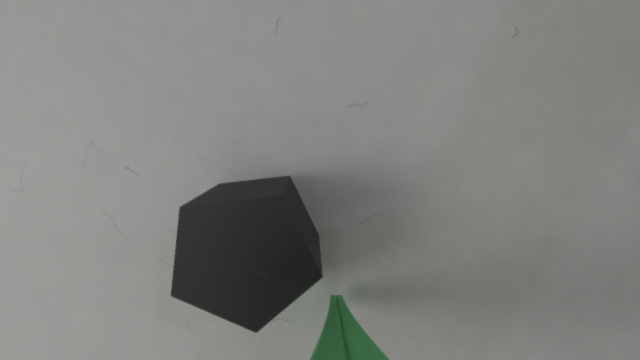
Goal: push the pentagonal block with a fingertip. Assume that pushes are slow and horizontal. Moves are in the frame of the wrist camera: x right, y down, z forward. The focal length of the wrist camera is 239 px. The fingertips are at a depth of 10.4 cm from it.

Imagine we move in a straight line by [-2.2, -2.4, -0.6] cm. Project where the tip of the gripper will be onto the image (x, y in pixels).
[282, 250]

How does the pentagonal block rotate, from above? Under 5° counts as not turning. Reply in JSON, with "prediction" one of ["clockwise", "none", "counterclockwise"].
{"prediction": "none"}
